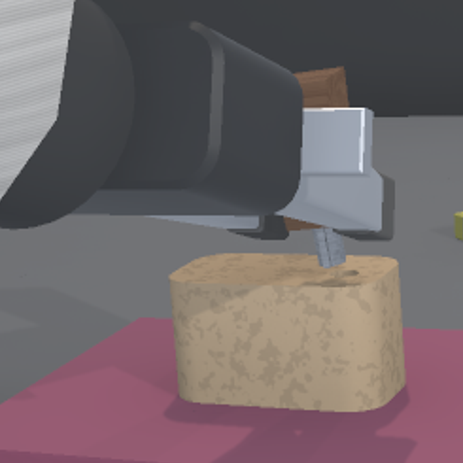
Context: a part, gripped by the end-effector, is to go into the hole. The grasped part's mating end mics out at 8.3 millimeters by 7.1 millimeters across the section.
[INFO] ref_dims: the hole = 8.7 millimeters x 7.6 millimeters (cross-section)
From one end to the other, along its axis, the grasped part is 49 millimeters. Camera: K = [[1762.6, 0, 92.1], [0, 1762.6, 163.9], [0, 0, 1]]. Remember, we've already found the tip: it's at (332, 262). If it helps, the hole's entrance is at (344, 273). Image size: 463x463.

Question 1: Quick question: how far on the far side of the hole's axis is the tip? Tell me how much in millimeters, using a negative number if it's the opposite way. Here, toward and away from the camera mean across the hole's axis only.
-6.9
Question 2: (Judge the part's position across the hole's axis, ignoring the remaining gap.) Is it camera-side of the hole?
Yes.
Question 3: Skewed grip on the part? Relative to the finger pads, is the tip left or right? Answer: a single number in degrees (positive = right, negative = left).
6
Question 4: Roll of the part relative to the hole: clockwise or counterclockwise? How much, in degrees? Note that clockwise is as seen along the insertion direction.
Unclear from this view: probably between 13 deg clockwise and 14 deg counterclockwise. A closer look or another angle would help.
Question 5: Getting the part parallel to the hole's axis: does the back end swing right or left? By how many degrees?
Right, 7 deg
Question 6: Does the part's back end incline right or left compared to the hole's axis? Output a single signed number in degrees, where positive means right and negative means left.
-7
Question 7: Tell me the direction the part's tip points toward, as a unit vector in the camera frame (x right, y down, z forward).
[0.21, 0.96, 0.18]
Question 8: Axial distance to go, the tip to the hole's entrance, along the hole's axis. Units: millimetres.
4.7 mm
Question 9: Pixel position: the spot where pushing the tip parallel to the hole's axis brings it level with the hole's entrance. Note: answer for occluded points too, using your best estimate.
(334, 280)
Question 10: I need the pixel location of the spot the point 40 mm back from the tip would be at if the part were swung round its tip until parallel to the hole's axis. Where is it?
(322, 109)
